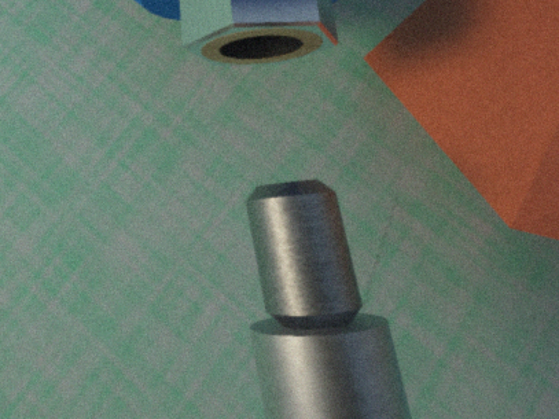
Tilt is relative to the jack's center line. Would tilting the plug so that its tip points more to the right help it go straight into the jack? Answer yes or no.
yes
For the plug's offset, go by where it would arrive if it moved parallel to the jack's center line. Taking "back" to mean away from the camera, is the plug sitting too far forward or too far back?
too far forward
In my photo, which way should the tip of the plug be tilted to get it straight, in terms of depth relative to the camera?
Away from the camera
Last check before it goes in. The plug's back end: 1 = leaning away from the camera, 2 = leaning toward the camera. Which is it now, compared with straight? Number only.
1
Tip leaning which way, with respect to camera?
Toward the camera.
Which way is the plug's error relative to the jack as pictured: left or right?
Right
